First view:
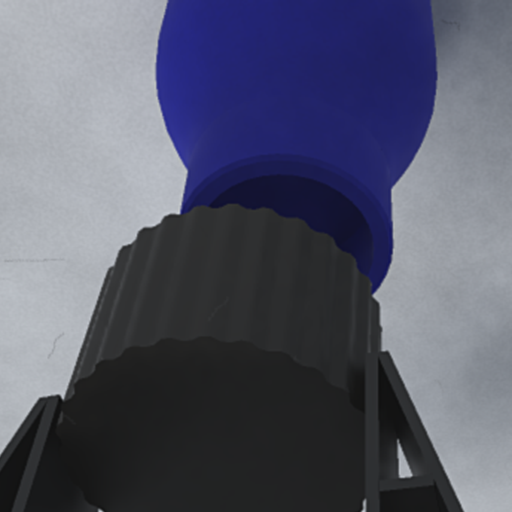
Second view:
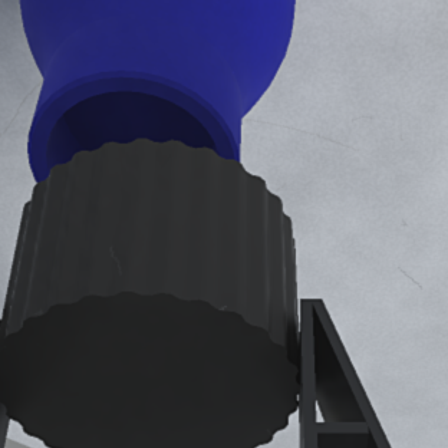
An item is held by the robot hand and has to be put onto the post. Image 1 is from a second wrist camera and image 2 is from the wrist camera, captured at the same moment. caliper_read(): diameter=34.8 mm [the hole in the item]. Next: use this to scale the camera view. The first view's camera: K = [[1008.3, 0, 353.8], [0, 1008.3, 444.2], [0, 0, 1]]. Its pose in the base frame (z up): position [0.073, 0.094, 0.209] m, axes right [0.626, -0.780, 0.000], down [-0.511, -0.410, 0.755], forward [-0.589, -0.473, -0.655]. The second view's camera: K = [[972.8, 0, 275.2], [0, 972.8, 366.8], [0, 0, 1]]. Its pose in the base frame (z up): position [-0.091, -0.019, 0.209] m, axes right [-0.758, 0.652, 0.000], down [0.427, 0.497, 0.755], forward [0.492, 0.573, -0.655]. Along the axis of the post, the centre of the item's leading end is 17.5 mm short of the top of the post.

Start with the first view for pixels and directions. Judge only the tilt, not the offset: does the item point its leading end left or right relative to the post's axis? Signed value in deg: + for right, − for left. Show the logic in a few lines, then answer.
Leading end at (242, 325)
20 mm back along its center line: (225, 421)
If it were straight, that would be at (231, 428)
The difference has a component of 5.9 px left
At about 7.68 px/mm, that's 5.9 / 7.68 = 0.8 mm
Its tail end leans asin(0.8 / 20) = 2° that way, so its leading end points right
Answer: 2

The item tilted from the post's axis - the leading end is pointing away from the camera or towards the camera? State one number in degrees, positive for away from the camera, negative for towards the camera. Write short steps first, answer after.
If it were straight, the item would be seen about 43° from end-on
It's seen about 40° from end-on
Its tail end leans 43 - 40 = 3° towards the camera, so its leading end points away from the camera
Answer: 3
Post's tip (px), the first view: (285, 250)
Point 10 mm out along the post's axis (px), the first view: (282, 292)
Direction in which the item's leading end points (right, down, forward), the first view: [0.03, -0.71, 0.70]
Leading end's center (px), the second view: (159, 246)
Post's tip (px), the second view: (134, 166)
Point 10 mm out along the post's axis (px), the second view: (127, 207)
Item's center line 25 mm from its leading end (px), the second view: (149, 381)
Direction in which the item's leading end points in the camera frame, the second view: [-0.02, -0.80, 0.60]
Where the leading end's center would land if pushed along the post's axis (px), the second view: (167, 172)
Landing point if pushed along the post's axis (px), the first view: (250, 249)

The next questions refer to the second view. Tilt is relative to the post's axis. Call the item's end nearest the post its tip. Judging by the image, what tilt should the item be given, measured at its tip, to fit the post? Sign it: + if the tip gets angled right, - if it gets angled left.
2°

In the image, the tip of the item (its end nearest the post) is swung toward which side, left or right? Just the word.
left

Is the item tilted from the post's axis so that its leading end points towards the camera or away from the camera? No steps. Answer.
Towards
